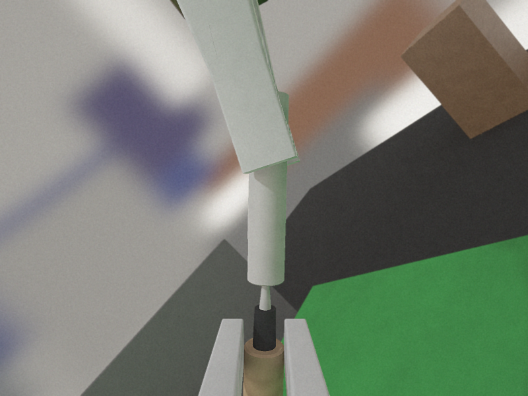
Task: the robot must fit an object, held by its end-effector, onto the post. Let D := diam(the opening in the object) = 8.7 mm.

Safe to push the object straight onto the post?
Yes. It's lined up and straight, so push it straight on.
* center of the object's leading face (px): [265, 280]
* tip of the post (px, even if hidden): [265, 283]
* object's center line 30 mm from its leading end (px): [268, 181]
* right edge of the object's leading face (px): [284, 280]
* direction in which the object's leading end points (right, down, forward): [-0.02, 1.00, 0.06]
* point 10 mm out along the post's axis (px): [266, 250]
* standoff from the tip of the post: 1 mm
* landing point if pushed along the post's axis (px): [265, 283]
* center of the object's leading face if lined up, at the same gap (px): [265, 280]
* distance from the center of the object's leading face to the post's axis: 0 mm
